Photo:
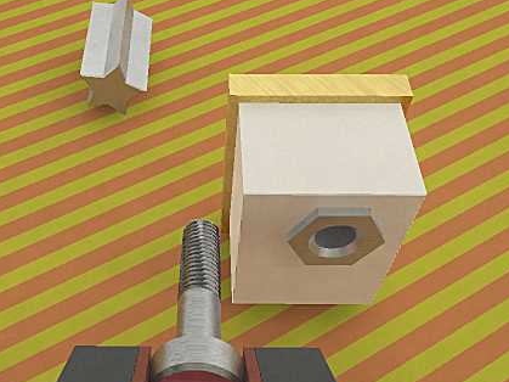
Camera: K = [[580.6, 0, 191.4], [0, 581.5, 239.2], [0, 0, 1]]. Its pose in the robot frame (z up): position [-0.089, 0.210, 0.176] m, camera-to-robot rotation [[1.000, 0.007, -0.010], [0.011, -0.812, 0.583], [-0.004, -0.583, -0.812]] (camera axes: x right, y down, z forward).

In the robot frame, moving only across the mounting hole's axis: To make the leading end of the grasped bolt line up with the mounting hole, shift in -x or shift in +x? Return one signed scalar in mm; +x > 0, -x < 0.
36.9
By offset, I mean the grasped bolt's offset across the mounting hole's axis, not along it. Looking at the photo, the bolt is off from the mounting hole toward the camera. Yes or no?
Yes
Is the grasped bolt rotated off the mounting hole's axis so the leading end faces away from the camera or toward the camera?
away
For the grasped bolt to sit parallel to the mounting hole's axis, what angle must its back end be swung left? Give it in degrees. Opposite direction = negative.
1.5
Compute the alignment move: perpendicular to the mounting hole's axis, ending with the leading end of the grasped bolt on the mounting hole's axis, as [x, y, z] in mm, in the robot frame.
[36.9, 0.0, -5.7]
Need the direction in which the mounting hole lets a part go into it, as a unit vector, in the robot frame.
[0.00, 1.00, 0.00]
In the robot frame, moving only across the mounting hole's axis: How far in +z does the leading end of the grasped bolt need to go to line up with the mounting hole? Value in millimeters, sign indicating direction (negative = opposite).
-5.7
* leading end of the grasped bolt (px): (201, 233)
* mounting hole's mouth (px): (336, 242)
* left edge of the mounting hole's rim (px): (315, 243)
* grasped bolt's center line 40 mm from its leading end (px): (197, 347)
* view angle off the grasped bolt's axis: 36.6°
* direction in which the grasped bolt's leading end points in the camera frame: [0.03, -0.61, 0.80]
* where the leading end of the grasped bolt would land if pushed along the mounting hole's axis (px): (201, 228)
